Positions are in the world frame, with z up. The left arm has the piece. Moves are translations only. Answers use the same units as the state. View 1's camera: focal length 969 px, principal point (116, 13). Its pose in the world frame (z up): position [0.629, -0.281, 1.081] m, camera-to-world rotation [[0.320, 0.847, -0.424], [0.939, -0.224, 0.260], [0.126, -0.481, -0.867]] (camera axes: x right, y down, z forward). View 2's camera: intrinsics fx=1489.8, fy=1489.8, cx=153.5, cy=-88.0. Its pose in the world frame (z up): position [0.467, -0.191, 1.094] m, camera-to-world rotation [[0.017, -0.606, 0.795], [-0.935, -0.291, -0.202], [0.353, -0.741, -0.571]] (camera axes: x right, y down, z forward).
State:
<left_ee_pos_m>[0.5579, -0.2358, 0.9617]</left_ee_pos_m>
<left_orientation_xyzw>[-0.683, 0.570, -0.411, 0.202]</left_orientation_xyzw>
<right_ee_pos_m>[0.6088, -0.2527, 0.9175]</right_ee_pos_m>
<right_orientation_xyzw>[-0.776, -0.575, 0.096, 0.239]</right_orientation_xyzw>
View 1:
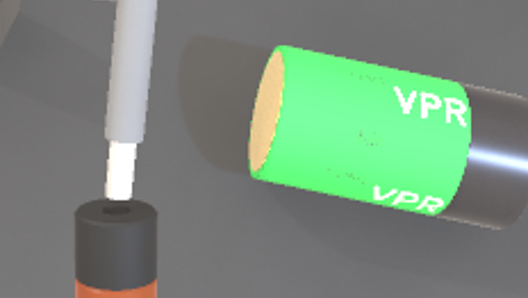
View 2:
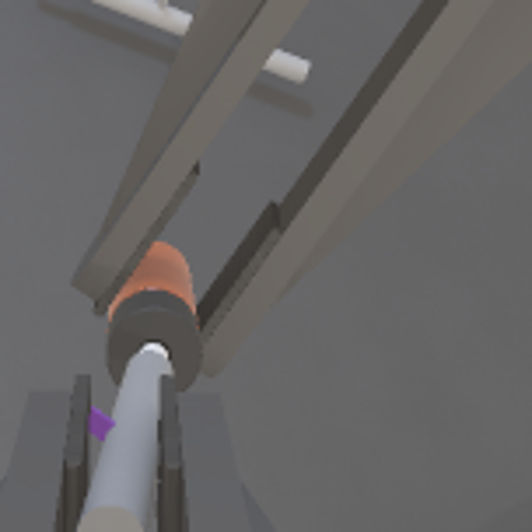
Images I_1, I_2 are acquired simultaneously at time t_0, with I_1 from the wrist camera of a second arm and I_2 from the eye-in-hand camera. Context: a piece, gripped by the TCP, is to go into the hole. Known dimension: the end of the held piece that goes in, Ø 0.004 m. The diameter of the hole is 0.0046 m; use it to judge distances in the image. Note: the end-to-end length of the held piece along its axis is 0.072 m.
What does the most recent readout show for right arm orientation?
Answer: [-0.776, -0.575, 0.096, 0.239]
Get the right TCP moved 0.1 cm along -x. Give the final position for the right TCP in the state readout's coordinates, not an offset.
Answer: [0.6078, -0.2527, 0.9175]
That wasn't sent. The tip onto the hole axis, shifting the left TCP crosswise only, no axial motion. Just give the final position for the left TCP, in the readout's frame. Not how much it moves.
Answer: [0.5577, -0.2361, 0.9615]
